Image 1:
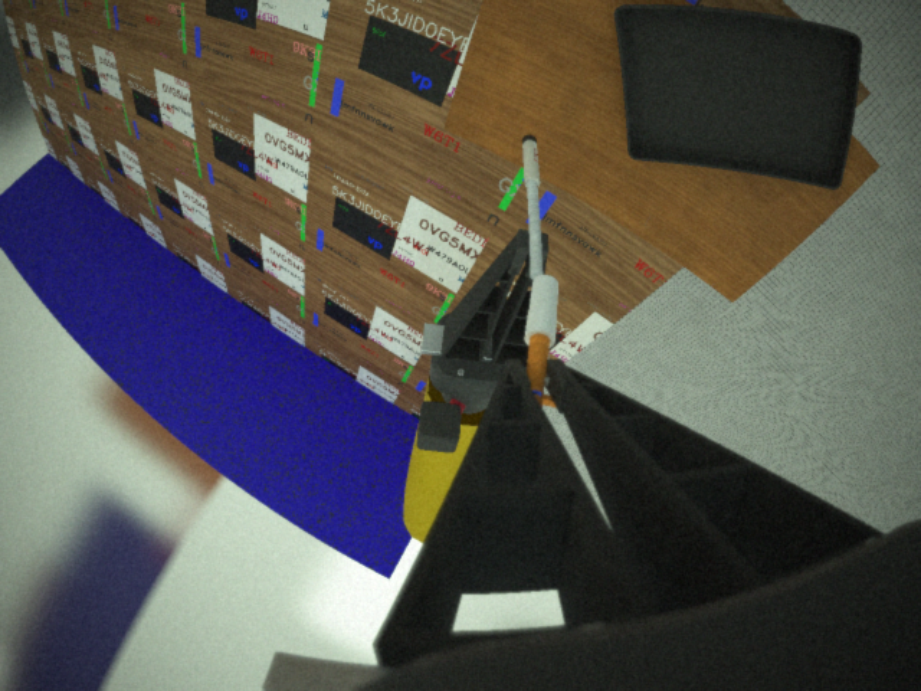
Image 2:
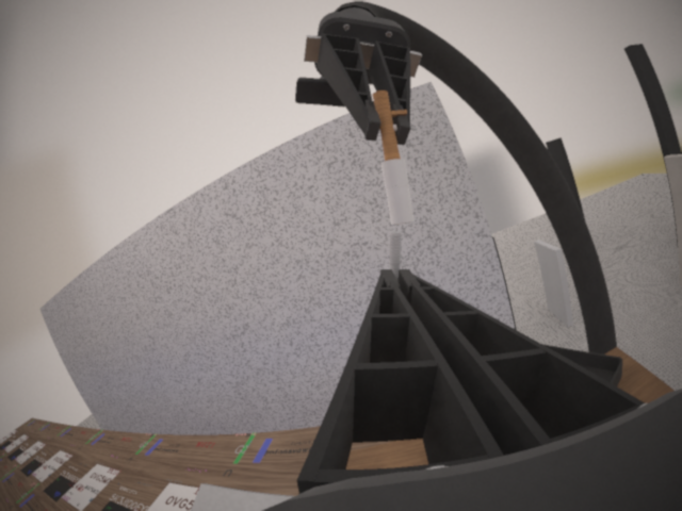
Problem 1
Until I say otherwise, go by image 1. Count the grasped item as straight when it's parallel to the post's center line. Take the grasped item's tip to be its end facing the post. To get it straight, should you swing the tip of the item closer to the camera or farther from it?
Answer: closer
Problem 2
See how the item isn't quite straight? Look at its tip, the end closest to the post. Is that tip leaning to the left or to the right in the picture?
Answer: Right
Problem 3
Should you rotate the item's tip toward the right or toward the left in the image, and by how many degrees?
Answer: Toward the left, 5.7°
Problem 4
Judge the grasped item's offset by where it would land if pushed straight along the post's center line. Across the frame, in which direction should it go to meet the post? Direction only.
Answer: left
